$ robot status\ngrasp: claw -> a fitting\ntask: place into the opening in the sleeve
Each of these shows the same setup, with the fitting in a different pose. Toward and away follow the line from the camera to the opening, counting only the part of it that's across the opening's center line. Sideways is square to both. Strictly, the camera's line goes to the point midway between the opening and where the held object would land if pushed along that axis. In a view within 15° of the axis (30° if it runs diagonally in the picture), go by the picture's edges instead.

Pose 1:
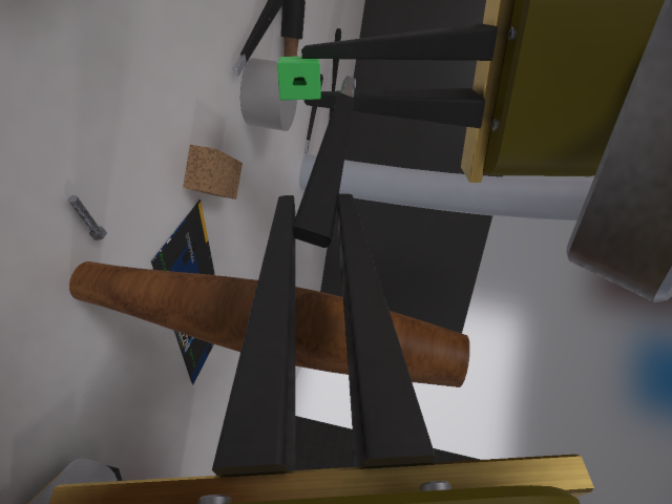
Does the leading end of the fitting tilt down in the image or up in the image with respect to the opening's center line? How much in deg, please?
up, 20°

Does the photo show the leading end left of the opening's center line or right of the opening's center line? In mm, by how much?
right, 21.1 mm

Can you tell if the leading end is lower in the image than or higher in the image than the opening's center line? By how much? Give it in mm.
higher, 0.8 mm
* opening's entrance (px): (299, 81)

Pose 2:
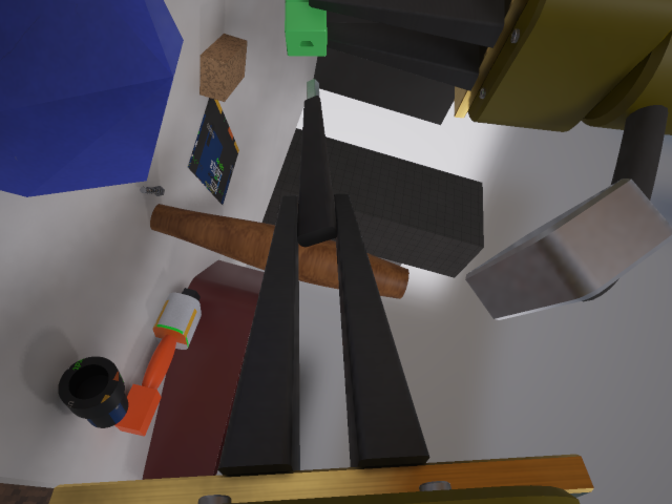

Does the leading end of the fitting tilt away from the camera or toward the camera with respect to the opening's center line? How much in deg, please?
away, 23°

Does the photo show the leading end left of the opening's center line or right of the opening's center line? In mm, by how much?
right, 2.0 mm

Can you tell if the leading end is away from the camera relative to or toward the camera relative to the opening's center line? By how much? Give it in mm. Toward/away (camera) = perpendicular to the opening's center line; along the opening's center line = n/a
toward, 0.3 mm
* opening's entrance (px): (306, 44)

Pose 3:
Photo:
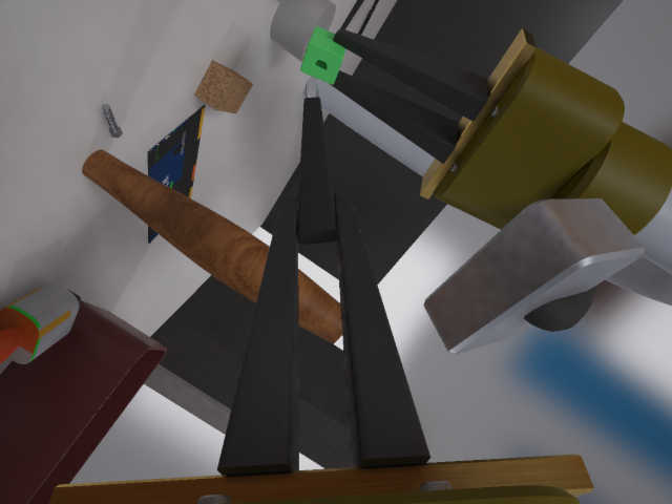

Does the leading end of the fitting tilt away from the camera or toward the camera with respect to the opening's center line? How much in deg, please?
0°

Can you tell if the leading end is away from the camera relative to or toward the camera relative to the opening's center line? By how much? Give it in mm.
toward, 4.8 mm
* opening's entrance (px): (321, 64)

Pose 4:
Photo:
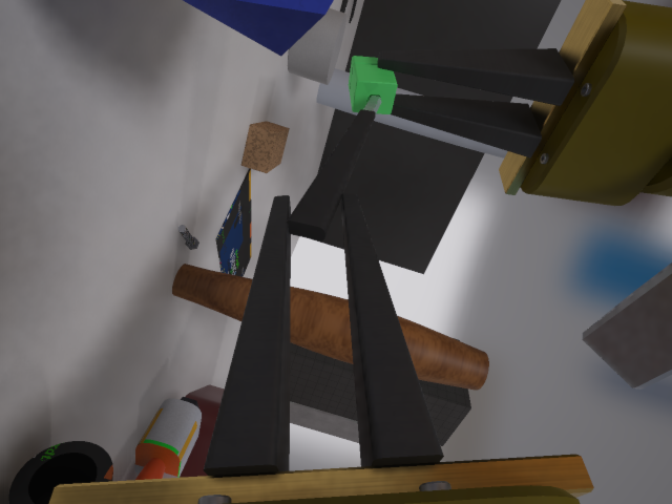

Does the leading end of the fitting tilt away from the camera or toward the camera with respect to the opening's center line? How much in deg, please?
away, 10°

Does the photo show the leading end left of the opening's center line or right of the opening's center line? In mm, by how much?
right, 0.5 mm

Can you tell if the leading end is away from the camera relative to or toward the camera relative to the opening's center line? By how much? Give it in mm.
toward, 1.1 mm
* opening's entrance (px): (374, 98)
